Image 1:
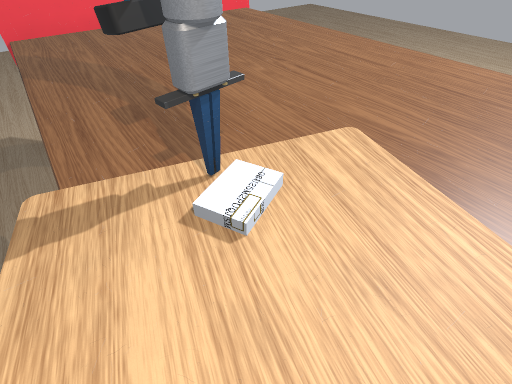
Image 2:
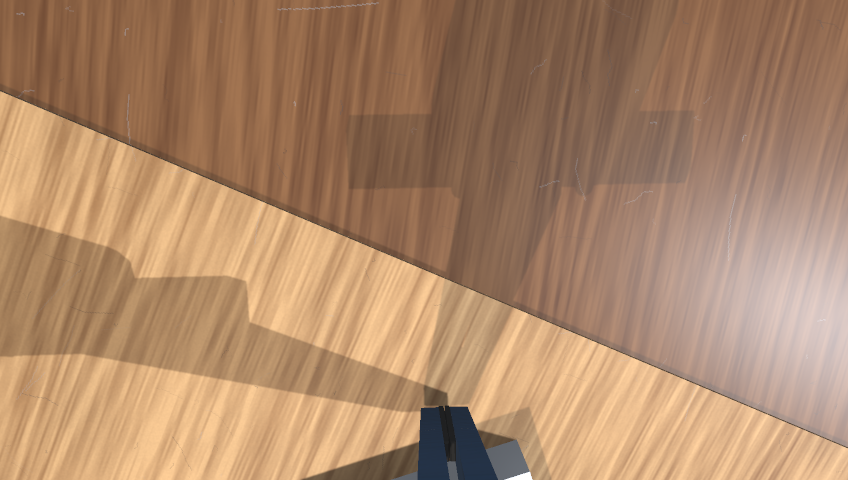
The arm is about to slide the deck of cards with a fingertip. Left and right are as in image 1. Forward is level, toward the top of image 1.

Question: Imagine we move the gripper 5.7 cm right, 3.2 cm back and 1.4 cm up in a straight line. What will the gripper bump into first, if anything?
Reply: The deck of cards
